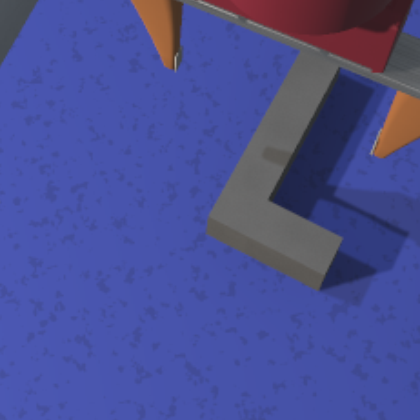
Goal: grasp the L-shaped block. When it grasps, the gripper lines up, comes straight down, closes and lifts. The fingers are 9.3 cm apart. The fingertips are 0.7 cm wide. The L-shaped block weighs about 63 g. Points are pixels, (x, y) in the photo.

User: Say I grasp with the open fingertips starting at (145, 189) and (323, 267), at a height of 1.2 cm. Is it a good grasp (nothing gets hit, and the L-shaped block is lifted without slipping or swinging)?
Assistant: No
